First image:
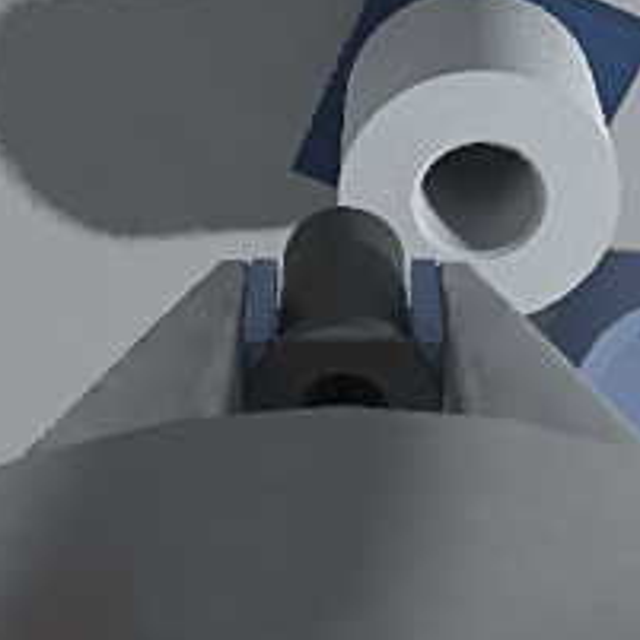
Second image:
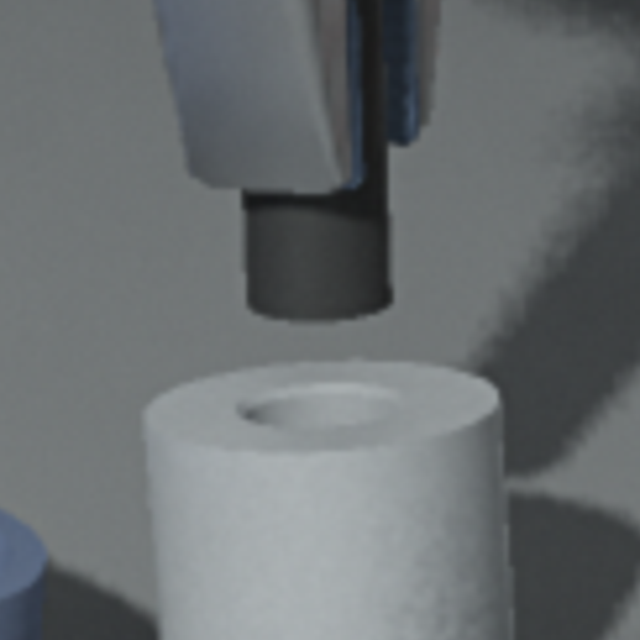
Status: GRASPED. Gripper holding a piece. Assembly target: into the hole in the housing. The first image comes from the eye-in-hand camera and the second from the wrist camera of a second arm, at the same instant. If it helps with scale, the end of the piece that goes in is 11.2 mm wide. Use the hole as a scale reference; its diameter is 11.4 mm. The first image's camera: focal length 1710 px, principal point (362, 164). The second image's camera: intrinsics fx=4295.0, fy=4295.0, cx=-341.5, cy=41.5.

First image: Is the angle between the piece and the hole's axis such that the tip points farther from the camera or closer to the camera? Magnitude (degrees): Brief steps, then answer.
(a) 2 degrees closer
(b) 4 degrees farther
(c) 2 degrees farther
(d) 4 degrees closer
If it were straight, the piece would be seen about 28° from end-on
It's seen about 26° from end-on
Its tail end leans 28 - 26 = 2° closer to the camera, so its tip points farther from the camera
Final answer: c
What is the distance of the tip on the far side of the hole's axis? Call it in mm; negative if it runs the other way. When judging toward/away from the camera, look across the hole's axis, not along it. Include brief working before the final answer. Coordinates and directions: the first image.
The first image: tip at (344, 261), hole at (479, 201)
The second image: tip at (319, 302), hole at (320, 405)
Let g be the gap along the axis, d the offset away from the first image's camera, and s the offset to the right in the first image
s ≈ -12.6 mm
In the first image it looks 4.4 mm out along the axis: 0.44 g + 0.89 d + 0.08 s = 4.4
In the second image it looks 7.9 mm out along the axis: 0.97 g + 0.08 d - 0.24 s = 7.9
Solving: g = 4.7 mm, d = 3.7 mm
Final answer: 3.7
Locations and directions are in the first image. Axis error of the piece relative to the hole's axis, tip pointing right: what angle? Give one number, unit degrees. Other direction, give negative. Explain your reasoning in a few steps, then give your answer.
Tip at (344, 261)
20 mm back along its center line: (343, 367)
If it were straight, that would be at (337, 376)
The difference has a component of 7.0 px right
At about 12.28 px/mm, that's 7.0 / 12.28 = 0.6 mm
Its tail end leans asin(0.6 / 20) = 2° that way, so its tip points left
Final answer: -2
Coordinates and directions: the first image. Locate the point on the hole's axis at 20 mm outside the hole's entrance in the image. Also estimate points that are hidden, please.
(489, 306)
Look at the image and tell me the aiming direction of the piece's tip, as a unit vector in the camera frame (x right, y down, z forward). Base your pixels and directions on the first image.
[-0.01, -0.38, 0.92]
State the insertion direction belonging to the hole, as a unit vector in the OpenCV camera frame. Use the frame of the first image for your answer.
[0.02, -0.42, 0.91]
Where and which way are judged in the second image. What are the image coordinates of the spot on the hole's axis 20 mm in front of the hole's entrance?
(301, 142)
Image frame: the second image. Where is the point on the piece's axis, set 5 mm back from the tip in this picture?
(317, 239)
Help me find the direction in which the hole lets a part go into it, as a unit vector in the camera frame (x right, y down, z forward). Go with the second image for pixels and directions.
[0.09, 0.98, 0.16]
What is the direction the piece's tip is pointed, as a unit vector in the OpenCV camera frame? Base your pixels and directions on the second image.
[0.07, 0.98, 0.21]
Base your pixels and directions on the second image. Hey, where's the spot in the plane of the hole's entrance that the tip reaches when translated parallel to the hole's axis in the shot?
(323, 361)
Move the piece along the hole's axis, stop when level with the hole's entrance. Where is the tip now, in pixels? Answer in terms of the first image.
(345, 238)
